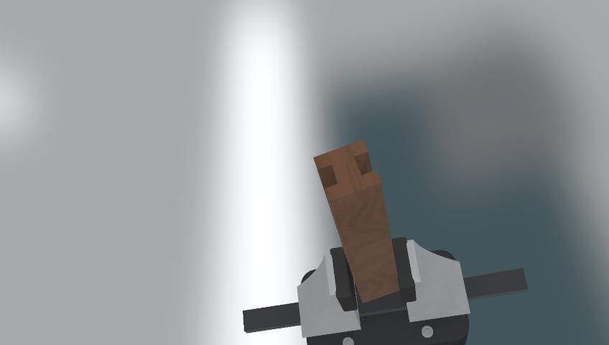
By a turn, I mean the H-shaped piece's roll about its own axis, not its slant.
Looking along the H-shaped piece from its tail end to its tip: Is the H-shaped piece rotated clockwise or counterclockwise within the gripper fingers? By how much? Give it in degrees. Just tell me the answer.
12° clockwise
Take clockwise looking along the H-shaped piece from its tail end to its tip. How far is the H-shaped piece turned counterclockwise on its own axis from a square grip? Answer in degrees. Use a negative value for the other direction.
-12
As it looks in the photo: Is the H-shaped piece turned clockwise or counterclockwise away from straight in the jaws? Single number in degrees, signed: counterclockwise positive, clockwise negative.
12
